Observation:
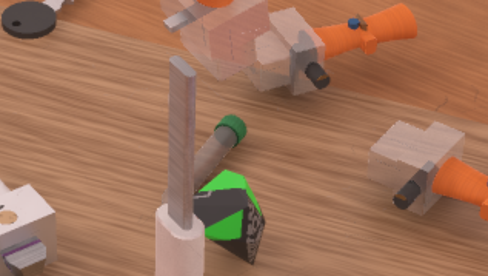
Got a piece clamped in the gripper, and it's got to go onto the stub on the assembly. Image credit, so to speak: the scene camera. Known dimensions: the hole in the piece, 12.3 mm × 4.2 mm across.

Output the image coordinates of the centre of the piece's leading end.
(219, 51)
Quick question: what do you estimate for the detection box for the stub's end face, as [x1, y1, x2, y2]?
[169, 55, 196, 76]
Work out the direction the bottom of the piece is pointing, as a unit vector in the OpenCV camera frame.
[0.13, 0.57, 0.81]
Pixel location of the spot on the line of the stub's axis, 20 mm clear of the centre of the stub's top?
(183, 11)
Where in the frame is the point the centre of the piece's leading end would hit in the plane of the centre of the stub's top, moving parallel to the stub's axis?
(218, 57)
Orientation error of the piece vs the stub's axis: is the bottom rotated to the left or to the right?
right
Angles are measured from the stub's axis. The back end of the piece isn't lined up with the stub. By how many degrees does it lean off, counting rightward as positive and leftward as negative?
-6.3°
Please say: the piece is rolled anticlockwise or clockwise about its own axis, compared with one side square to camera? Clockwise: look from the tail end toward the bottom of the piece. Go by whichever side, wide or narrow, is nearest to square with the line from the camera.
anticlockwise
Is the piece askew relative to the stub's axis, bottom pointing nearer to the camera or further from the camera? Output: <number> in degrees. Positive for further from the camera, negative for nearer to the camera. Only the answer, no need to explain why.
9.5
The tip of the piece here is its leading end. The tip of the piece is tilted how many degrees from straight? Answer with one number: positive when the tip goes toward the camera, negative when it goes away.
-9.5°
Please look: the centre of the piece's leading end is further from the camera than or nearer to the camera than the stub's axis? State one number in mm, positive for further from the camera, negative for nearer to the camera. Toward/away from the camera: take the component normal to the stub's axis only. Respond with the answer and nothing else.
4.7
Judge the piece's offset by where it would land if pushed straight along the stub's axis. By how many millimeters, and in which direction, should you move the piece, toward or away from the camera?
4.7 mm toward the camera
